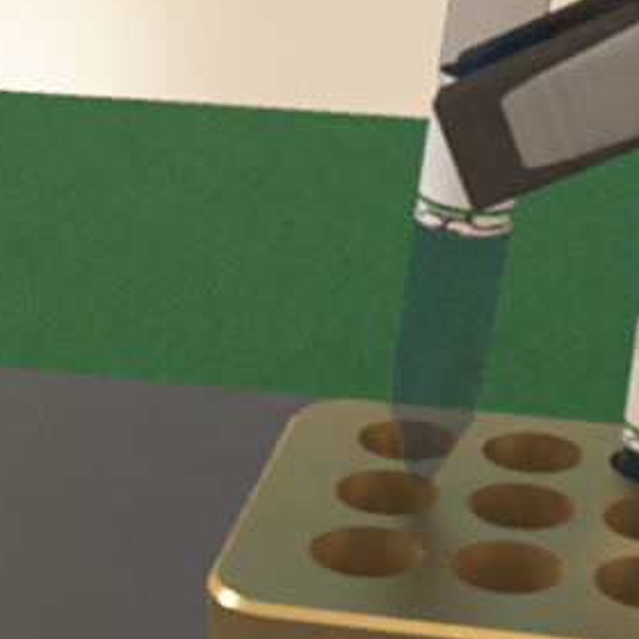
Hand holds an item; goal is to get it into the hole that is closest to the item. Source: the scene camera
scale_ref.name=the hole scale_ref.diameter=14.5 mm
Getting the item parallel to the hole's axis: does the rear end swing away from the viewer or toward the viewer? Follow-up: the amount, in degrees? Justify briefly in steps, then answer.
If it were straight, the item would be seen about 66° from end-on
It's seen about 66° from end-on
Its rear end leans 66 - 66 = 0°
Answer: 0 degrees

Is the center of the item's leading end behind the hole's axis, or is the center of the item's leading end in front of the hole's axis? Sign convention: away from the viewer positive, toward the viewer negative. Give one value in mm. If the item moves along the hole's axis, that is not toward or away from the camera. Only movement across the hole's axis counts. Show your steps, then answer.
Leading end at (420, 480), hole at (388, 491)
Gap along the axis ≈ 1.7 mm
Pushed straight in, it lands at (419, 491)
Its miss has a component of 1.8 px away from the viewer
Scale that way ≈ 3.16 px/mm
Offset = 1.8 / 3.16 = 0.6 mm
Answer: 0.6

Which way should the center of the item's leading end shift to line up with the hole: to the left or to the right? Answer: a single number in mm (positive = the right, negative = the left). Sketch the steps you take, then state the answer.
Leading end at (420, 480), hole at (388, 491)
Gap along the axis ≈ 1.7 mm
Pushed straight in, it lands at (419, 491)
Its miss has a component of 31.2 px to the right
Scale that way ≈ 7.41 px/mm
Offset = 31.2 / 7.41 = 4.2 mm
Answer: -4.2

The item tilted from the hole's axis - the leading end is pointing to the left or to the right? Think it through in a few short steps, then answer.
Leading end at (420, 480)
50 mm back along its center line: (484, 90)
If it were straight, that would be at (447, 88)
The difference has a component of 37.0 px to the right
At about 8.49 px/mm, that's 37.0 / 8.49 = 4.4 mm
Its rear end leans asin(4.4 / 50) = 5° that way, so its leading end points to the left
Answer: Left

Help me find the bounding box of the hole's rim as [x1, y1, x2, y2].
[334, 469, 441, 515]

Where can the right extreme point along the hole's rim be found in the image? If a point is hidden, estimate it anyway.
(441, 494)

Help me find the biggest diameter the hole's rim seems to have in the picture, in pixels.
107

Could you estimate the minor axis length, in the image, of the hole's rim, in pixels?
46
